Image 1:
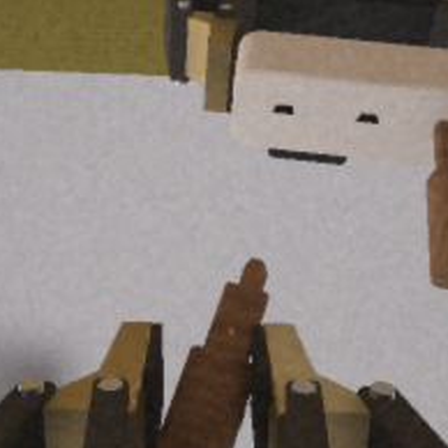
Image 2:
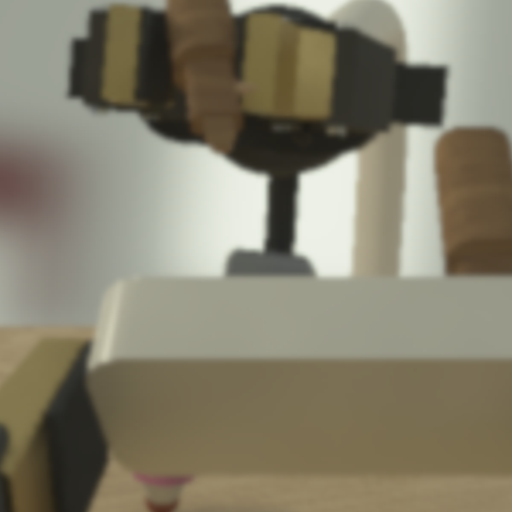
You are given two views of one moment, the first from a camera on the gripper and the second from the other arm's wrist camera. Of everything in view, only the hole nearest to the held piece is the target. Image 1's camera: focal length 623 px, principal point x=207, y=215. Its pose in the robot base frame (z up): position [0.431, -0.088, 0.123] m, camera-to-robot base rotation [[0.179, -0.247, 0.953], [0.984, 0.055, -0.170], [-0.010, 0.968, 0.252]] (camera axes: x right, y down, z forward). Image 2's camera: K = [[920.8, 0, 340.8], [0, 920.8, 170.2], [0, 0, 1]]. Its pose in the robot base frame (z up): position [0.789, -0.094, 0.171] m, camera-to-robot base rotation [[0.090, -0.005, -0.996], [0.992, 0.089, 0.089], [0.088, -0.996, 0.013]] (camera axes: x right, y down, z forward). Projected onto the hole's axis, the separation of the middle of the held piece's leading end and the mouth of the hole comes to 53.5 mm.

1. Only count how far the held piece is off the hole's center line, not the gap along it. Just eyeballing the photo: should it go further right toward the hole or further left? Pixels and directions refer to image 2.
It should go further right.

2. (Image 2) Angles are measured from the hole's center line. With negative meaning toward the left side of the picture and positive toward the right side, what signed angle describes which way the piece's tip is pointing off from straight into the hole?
+11°

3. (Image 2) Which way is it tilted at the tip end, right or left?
right

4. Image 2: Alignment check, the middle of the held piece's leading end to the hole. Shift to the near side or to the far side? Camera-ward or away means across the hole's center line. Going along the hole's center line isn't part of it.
Near side

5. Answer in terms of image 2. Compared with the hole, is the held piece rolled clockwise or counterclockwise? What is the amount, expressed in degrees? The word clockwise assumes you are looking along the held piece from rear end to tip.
Hard to tell from this view: somewhere between 17° clockwise and 19° counterclockwise. I'd look again from closer, or from another side.
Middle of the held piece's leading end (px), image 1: x=257, y=260
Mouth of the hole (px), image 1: x=283, y=109
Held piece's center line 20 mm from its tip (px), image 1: x=234, y=330
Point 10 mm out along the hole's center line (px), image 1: x=281, y=135
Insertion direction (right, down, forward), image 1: [0.13, -0.86, 0.49]
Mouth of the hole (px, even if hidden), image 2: x=210, y=349
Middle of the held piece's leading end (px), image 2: x=221, y=150
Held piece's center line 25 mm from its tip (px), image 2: x=209, y=78
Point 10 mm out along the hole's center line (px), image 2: x=215, y=303
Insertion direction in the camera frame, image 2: [0.00, 0.71, -0.71]
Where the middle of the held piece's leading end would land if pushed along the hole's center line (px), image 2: x=193, y=357
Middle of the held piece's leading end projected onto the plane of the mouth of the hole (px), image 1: x=274, y=103

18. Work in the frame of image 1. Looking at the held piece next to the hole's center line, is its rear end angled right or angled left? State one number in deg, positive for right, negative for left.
-11
